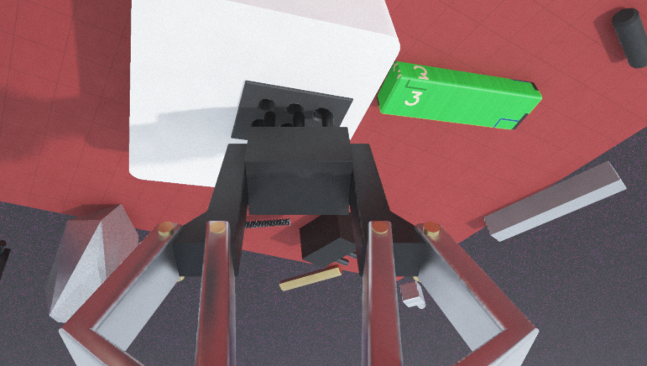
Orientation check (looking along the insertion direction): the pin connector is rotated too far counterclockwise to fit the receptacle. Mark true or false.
True

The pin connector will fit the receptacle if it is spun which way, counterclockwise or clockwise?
clockwise

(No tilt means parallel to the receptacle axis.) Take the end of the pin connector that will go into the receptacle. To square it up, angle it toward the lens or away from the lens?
Toward the lens

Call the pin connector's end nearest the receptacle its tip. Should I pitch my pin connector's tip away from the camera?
No.

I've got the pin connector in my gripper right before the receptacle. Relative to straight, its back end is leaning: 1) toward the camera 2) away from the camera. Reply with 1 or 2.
1

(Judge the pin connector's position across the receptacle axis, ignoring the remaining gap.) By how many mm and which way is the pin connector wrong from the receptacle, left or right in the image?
3.2 mm right

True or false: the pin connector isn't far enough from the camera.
False

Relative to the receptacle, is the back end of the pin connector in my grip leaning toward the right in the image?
No

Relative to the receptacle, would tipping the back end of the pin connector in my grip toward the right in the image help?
Yes

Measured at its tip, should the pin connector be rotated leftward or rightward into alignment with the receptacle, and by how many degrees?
Leftward, 3°
